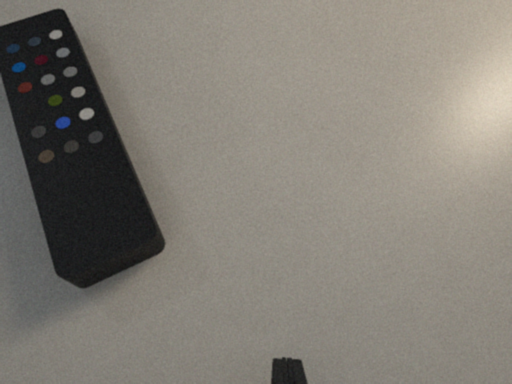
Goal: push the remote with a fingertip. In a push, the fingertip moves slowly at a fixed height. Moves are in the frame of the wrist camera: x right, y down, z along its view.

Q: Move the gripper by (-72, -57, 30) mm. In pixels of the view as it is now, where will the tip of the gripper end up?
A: (122, 210)

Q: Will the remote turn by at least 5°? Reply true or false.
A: false

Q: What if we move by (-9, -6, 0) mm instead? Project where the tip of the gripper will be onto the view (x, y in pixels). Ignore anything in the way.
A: (261, 350)

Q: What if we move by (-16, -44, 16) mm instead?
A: (245, 241)
